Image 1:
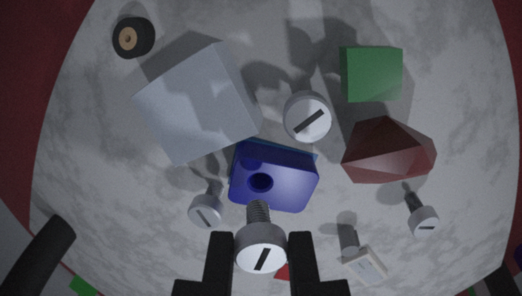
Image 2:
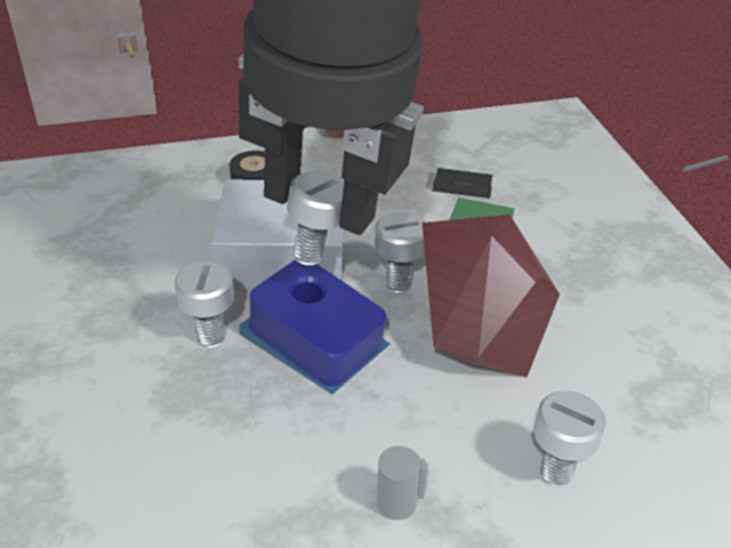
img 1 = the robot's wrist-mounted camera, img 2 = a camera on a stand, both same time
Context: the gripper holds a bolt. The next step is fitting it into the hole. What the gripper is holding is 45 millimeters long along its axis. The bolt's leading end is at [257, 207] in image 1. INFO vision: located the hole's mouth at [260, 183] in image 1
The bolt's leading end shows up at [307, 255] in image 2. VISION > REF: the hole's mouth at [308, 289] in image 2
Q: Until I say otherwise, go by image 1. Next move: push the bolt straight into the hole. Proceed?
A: No. Swing the bolt's rear end 4° left and 6° farther from the camera, pivoting on its tip. Move the bolt 2 mm right and 1 mm closer to the camera. Then slide it straight in.
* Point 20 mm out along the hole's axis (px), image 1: [260, 201]
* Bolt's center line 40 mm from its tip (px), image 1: [261, 252]
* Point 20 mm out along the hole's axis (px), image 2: [310, 263]
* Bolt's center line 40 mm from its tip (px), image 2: [319, 195]
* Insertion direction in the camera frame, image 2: [-0.10, 0.71, 0.70]
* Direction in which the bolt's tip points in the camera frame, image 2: [-0.20, 0.74, 0.64]
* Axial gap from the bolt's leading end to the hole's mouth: 26 mm
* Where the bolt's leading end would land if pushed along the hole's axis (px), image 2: [304, 289]
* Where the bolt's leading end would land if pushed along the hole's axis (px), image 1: [257, 183]
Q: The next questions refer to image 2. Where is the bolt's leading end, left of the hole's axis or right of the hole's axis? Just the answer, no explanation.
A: Left
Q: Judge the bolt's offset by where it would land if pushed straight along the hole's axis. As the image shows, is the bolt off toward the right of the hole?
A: No
